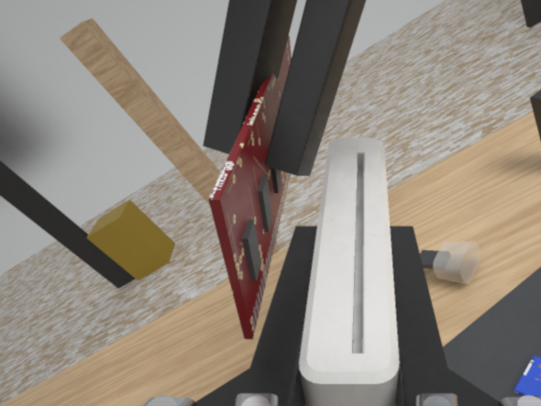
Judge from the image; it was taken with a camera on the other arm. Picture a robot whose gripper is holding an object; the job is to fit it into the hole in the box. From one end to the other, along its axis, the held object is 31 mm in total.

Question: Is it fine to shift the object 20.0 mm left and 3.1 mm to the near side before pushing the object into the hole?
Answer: Not yet. That move goes the wrong way. Move the object 20.0 mm right and 3.1 mm to the near side. Then push it straight in.
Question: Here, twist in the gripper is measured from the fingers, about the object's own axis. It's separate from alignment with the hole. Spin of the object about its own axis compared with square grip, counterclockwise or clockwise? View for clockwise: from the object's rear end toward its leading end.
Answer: counterclockwise
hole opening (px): (359, 226)
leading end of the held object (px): (278, 215)
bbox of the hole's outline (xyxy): [352, 154, 363, 346]
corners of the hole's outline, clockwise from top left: (357, 154), (363, 154), (362, 346), (352, 346)
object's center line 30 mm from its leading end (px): (262, 95)
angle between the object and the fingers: 34°
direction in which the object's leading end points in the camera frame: [-0.03, 0.73, 0.68]
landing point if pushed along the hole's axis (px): (280, 225)
